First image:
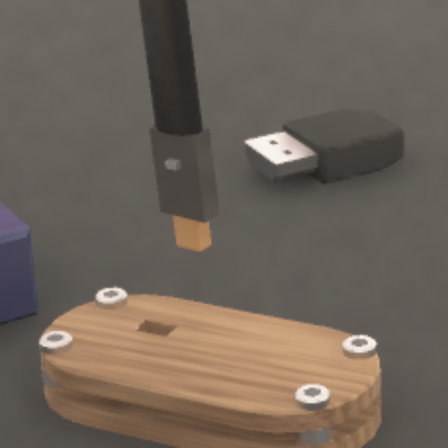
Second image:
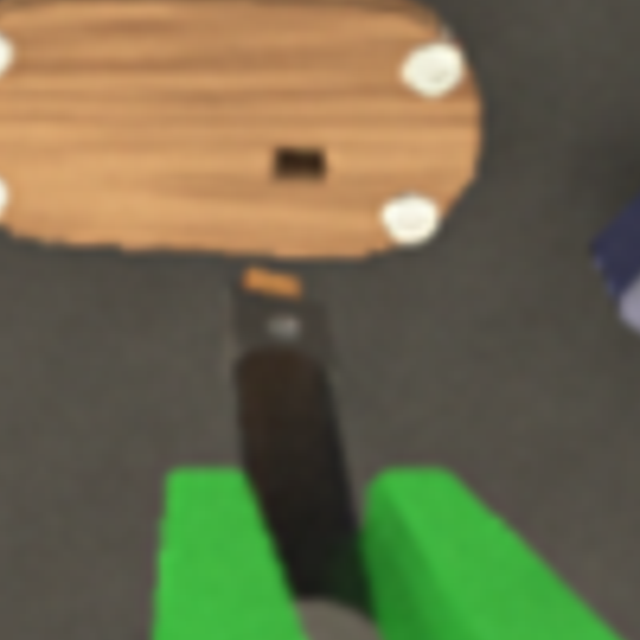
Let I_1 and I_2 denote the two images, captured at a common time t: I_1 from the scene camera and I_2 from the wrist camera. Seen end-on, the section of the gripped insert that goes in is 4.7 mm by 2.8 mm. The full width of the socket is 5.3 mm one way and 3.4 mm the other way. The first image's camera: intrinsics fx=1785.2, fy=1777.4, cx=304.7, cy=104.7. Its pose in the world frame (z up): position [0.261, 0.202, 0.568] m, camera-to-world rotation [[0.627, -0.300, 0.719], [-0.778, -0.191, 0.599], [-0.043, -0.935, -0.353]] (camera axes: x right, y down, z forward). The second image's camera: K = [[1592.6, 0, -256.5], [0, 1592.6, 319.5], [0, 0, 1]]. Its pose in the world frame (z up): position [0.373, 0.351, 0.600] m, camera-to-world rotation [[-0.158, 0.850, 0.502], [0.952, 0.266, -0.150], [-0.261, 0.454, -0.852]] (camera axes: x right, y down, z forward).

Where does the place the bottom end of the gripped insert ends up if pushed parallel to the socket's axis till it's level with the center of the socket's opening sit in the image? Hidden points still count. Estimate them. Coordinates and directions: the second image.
[266, 242]
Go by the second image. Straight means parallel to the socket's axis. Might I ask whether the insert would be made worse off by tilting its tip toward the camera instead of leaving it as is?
No
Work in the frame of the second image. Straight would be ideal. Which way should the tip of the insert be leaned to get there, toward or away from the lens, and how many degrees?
Toward the lens, 2°
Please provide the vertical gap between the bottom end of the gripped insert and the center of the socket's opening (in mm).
11 mm
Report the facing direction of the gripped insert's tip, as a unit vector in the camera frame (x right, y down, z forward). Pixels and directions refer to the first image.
[0.09, 0.92, 0.38]
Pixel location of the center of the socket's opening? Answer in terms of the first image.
[156, 327]
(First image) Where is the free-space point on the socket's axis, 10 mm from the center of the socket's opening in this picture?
[151, 268]
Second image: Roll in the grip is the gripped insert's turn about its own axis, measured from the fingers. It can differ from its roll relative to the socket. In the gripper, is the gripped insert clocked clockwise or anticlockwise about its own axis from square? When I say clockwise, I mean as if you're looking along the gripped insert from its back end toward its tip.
clockwise
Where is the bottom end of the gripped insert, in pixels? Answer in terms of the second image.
[268, 286]
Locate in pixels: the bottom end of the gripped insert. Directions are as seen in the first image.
[194, 245]
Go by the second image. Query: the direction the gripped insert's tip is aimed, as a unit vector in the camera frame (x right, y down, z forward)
[0.23, -0.41, 0.88]
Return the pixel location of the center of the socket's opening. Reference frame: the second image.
[300, 165]
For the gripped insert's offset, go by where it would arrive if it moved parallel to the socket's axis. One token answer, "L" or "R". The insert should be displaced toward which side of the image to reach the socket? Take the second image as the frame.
R
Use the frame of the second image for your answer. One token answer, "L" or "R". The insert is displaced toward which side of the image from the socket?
L
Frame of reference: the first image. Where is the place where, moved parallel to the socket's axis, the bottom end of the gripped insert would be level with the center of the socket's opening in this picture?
[198, 306]
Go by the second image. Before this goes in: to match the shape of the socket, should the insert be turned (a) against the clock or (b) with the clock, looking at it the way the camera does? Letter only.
a
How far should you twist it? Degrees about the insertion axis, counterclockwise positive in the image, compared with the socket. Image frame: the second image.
+10
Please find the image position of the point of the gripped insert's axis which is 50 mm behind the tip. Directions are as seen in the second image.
[308, 563]
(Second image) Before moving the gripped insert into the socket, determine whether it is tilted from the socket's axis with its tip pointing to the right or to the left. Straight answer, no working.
left
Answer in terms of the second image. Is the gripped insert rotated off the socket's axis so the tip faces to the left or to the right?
left
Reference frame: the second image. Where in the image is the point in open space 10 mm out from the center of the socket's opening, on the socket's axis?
[304, 204]
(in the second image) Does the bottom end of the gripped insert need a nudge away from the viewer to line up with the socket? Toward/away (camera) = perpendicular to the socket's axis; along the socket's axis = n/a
no
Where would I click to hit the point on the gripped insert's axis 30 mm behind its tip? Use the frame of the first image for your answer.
[170, 64]
